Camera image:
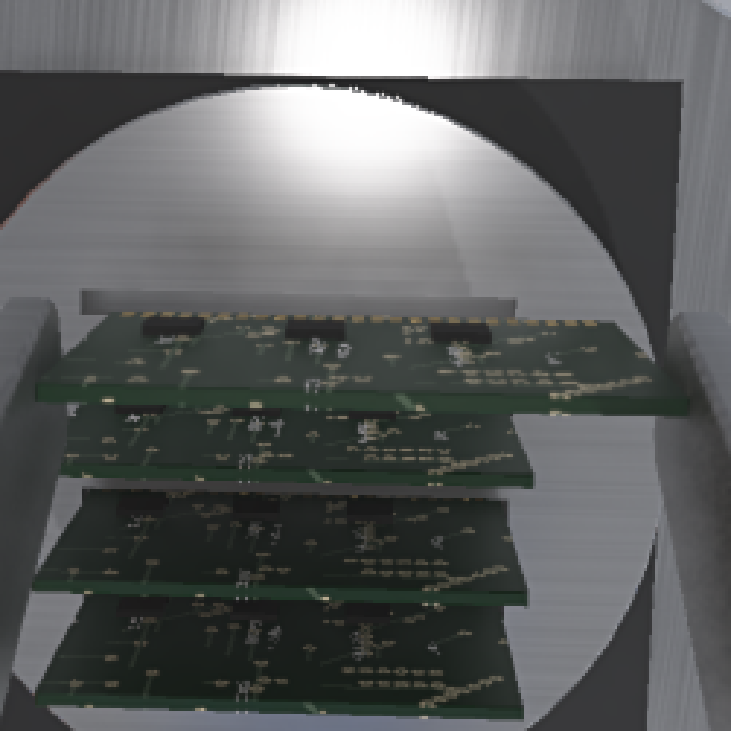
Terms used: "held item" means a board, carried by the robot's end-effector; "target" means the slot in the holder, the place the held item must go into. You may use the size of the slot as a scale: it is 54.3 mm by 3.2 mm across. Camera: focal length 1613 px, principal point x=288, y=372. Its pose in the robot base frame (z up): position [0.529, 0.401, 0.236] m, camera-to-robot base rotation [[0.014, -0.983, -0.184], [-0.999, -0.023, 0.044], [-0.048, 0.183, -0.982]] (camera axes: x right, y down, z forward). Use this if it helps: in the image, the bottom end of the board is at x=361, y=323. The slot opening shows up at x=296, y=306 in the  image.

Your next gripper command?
Move the board 8 mm left and 3 mm down in the image. Then slide it straight in.
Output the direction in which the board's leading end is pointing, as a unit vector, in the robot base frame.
[0.00, 0.00, -1.00]
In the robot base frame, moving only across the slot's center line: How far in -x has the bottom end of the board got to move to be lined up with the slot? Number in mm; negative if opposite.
3
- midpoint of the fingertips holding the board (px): x=360, y=371
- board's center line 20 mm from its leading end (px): x=360, y=356
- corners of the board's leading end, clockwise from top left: x=119, y=310, x=606, y=320, x=606, y=336, x=119, y=325
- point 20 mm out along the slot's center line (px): x=289, y=331
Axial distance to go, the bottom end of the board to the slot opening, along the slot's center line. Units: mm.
Unclear from nearly end-on: about 25 to 46 mm. A side view would settle it.
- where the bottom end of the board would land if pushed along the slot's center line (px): x=362, y=286
